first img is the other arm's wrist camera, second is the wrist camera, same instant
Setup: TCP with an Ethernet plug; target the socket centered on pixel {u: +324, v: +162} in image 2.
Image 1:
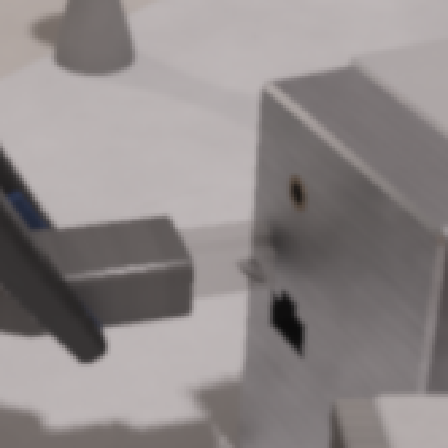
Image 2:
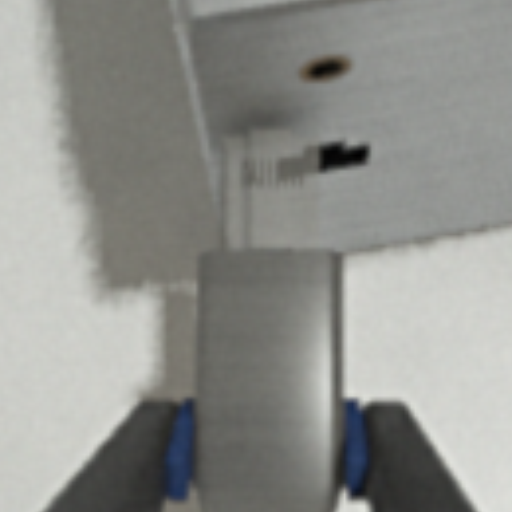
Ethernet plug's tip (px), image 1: (265, 253)
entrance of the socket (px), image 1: (287, 324)
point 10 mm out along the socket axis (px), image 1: (235, 337)
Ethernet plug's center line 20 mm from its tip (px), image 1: (152, 268)
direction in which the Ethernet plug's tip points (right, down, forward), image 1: [0.97, -0.13, 0.19]
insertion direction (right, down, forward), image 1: [0.91, -0.22, 0.34]
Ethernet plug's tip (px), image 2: (272, 145)
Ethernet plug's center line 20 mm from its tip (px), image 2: (271, 303)
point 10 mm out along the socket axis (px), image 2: (338, 233)
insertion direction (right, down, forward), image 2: [-0.18, -0.97, 0.18]
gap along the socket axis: 1.2 mm
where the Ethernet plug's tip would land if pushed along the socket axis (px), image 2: (270, 136)
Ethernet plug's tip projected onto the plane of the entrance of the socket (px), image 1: (272, 252)

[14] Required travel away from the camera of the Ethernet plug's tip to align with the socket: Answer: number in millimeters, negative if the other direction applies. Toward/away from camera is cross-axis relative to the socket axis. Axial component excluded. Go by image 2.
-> 11.0

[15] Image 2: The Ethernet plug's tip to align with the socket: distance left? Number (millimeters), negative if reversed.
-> -6.1

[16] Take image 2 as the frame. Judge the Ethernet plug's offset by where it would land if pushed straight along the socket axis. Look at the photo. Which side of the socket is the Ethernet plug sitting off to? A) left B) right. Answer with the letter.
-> A

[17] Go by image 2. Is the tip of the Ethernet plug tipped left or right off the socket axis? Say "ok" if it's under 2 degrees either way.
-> right

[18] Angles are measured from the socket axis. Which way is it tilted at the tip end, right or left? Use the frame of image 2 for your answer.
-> right
